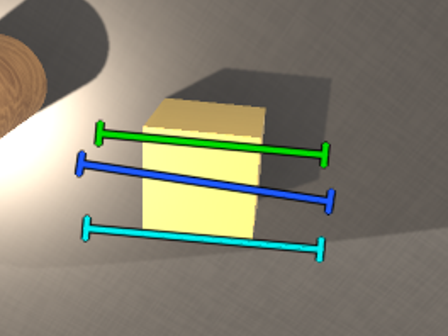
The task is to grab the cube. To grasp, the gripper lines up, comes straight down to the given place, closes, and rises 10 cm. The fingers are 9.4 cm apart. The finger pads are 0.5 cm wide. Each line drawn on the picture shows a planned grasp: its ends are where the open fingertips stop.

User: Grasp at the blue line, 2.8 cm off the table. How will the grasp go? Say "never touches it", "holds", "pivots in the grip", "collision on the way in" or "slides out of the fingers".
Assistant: holds
